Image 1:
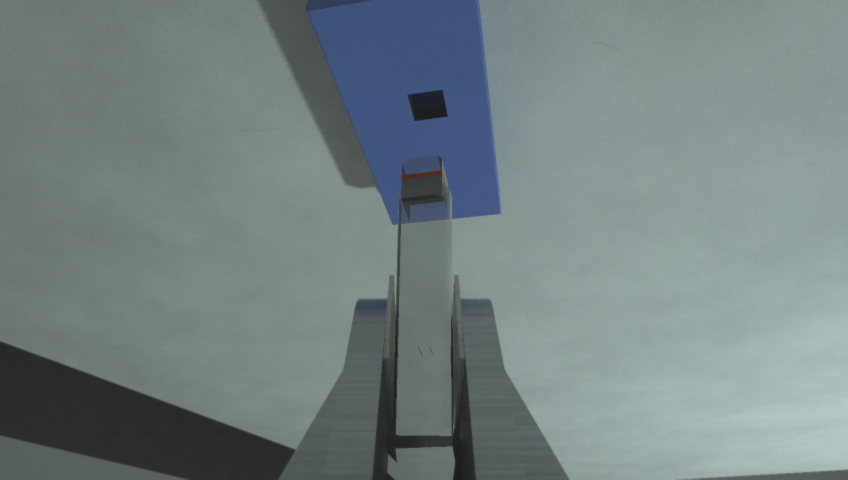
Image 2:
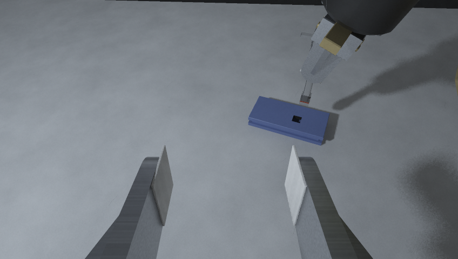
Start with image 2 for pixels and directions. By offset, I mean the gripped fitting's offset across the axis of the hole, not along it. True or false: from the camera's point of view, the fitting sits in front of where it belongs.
True
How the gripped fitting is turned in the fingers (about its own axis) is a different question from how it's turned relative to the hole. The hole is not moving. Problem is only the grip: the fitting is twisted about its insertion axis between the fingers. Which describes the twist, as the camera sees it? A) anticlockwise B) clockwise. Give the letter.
A
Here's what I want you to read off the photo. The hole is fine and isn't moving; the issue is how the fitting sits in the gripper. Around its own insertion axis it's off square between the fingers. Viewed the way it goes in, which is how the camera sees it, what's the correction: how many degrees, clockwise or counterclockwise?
11 degrees clockwise
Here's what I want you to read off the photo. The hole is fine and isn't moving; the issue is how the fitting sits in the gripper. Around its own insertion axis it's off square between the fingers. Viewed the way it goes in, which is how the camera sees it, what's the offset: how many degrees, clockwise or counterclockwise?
11 degrees counterclockwise
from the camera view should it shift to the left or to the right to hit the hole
to the left
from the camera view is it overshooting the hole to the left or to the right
to the right
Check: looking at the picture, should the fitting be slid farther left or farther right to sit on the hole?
Farther left
